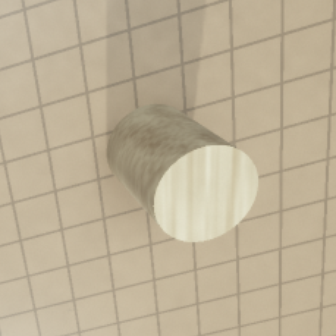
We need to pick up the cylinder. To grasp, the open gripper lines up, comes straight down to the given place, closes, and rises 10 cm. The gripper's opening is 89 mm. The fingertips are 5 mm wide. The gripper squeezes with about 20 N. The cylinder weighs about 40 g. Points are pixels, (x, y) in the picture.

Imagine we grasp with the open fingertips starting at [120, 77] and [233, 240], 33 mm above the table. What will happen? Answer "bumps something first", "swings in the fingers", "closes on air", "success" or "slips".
success
